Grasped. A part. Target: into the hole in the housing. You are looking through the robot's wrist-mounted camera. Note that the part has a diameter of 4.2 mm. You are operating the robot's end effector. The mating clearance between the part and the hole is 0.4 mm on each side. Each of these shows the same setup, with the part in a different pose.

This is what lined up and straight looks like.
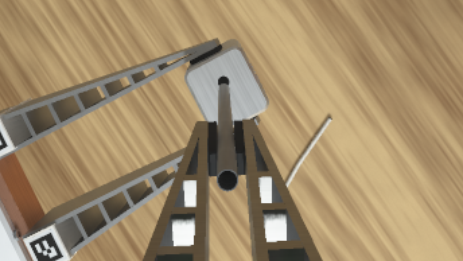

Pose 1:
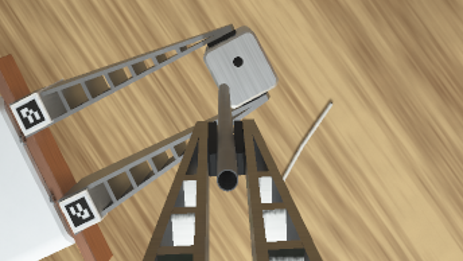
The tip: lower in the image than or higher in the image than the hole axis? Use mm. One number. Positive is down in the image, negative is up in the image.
4.9
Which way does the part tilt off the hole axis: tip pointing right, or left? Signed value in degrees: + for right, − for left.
0
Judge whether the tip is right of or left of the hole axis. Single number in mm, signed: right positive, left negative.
-7.1
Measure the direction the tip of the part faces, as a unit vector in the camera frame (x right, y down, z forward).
[-0.01, 0.06, 1.00]

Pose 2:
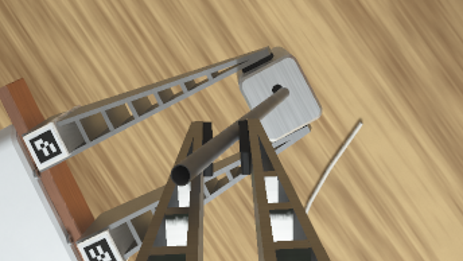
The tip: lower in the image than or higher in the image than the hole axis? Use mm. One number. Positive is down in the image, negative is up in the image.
-2.9
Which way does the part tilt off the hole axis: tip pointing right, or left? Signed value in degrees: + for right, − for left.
15
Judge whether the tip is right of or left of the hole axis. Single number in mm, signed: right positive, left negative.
0.0
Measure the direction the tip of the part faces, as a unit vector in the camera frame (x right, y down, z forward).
[0.24, 0.07, 0.97]

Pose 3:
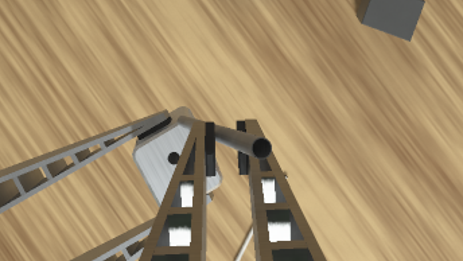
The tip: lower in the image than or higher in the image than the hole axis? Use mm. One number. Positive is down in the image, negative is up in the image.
-15.9
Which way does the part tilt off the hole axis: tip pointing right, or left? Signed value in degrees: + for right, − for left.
-6
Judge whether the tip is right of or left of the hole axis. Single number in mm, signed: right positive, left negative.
3.1
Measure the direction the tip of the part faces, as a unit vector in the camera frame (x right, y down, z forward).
[-0.19, 0.19, 0.96]

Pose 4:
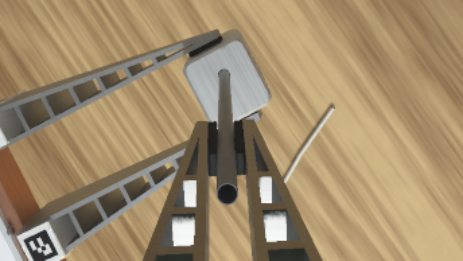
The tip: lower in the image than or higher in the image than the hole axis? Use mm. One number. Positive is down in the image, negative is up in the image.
-1.3
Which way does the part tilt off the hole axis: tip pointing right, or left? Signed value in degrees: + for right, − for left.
0
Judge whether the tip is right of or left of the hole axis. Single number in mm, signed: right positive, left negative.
0.0
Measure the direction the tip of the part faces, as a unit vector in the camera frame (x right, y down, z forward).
[-0.01, 0.00, 1.00]

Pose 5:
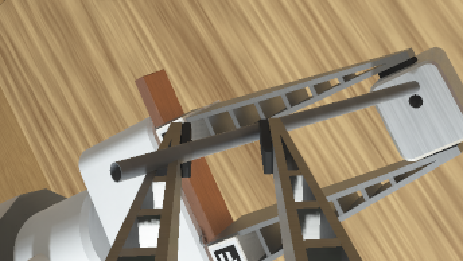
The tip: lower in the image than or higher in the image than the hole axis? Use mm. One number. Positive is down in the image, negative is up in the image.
-6.0
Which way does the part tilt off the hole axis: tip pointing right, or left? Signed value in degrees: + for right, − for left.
24
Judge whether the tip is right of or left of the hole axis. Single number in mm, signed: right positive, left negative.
0.0
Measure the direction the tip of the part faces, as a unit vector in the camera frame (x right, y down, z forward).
[0.69, 0.00, 0.72]
